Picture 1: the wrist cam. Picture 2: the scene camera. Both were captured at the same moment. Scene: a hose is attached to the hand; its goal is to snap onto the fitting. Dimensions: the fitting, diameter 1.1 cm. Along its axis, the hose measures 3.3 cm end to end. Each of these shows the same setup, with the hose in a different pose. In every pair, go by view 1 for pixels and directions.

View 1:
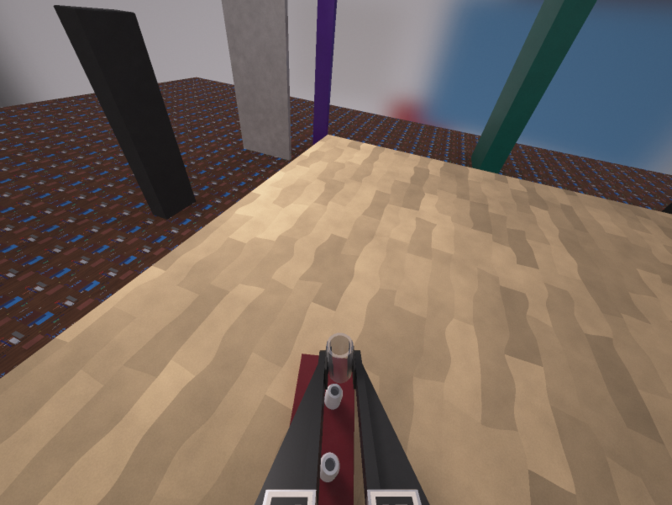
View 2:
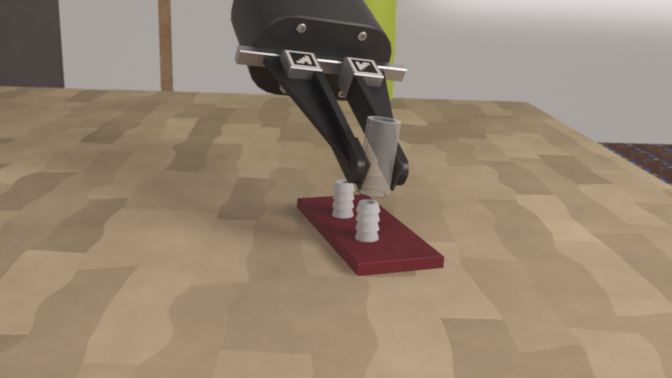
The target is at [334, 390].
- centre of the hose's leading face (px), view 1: [340, 371]
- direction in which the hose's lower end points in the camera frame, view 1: [0.02, 0.74, 0.67]

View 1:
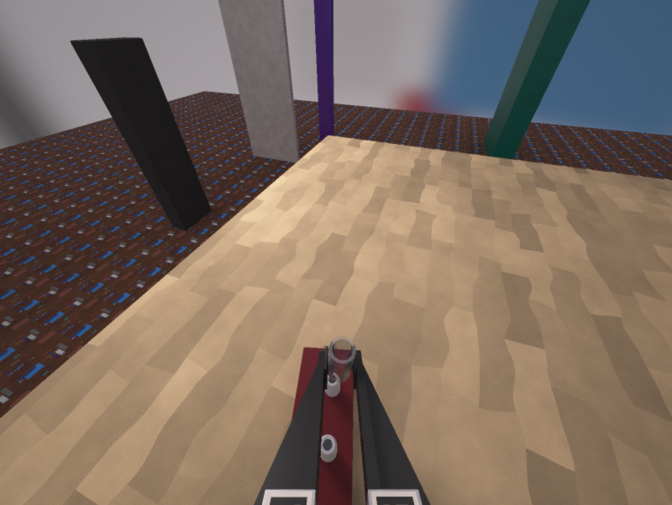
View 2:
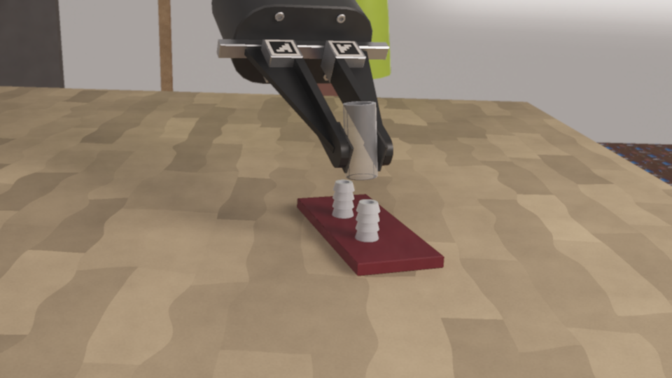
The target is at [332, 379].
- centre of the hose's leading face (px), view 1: [338, 370]
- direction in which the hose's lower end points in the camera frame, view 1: [-0.05, 0.68, 0.73]

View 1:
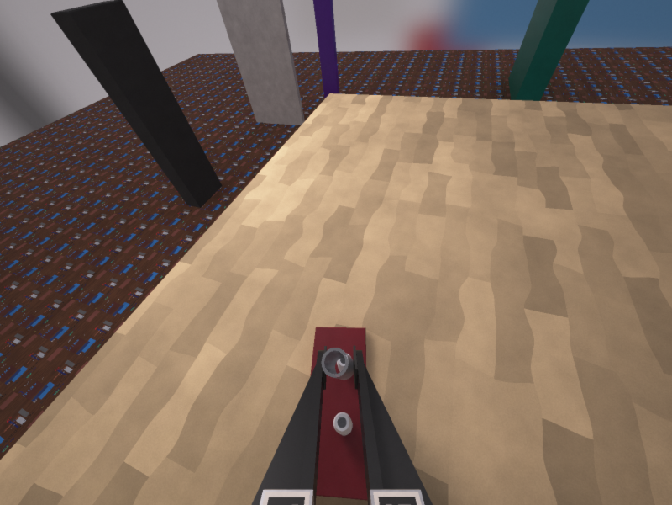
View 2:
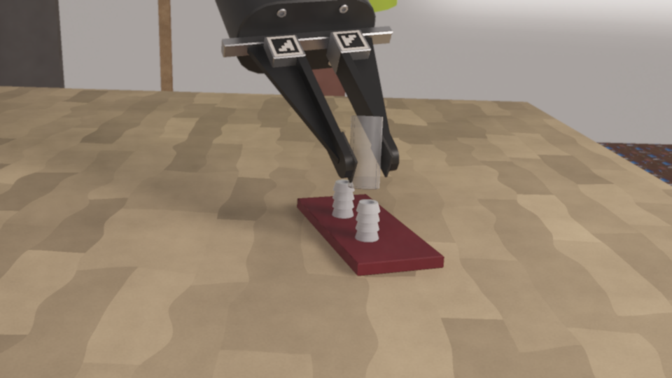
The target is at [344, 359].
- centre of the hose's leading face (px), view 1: [343, 367]
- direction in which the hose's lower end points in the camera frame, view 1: [0.17, 0.48, 0.86]

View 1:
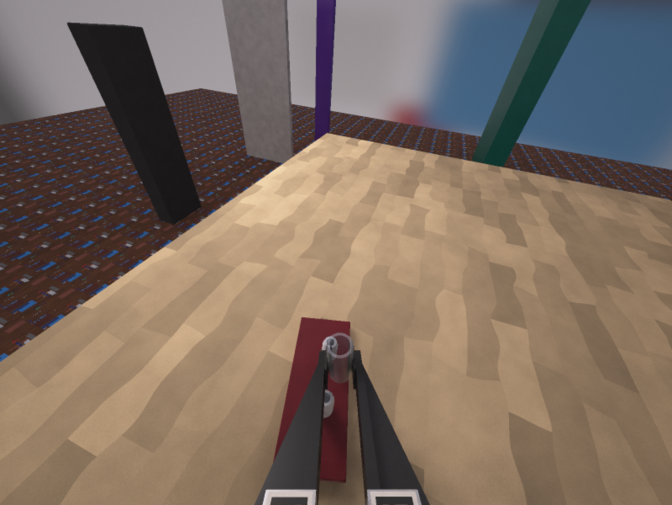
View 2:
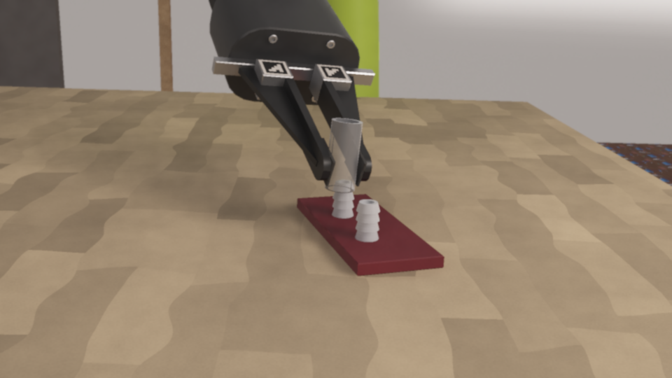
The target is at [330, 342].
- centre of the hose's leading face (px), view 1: [340, 371]
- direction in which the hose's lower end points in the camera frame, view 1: [0.02, 0.74, 0.67]

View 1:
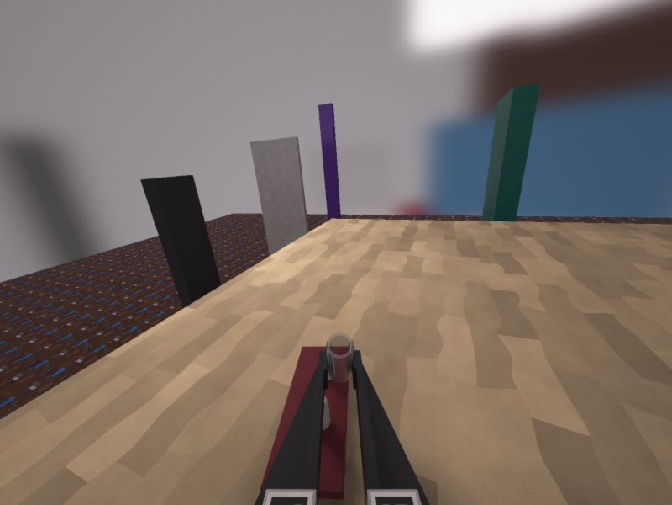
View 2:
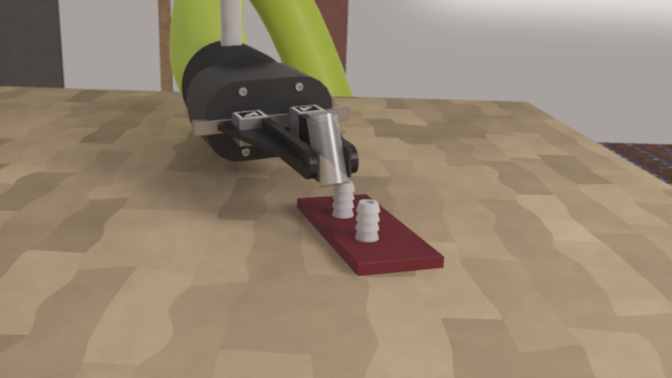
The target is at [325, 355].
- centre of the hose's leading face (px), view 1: [340, 371]
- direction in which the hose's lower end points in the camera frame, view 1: [0.02, 0.74, 0.67]
